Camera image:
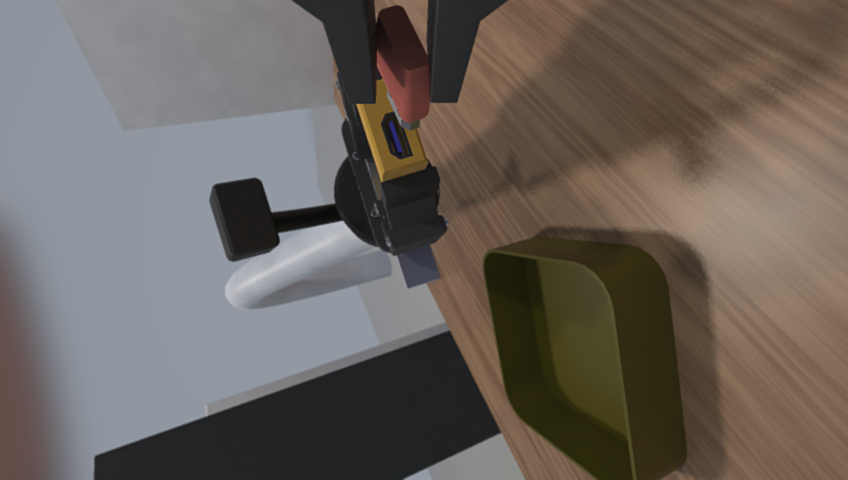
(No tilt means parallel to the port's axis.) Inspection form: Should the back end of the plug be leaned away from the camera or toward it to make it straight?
The back end should be leaned 11° toward the camera.

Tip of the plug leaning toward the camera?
Yes

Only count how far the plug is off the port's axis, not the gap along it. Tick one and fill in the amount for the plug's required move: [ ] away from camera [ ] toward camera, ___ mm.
Away from camera, 2.3 mm

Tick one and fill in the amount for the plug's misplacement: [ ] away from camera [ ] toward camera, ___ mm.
Toward camera, 2.3 mm

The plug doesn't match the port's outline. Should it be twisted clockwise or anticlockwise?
clockwise

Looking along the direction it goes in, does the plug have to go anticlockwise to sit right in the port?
No

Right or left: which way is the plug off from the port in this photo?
It's off to the right.

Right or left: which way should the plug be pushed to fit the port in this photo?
It should be pushed to the left.

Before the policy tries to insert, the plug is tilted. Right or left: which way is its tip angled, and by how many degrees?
Right, 3 degrees

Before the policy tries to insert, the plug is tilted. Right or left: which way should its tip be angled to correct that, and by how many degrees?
Left, 3 degrees

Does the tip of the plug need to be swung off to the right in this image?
No.
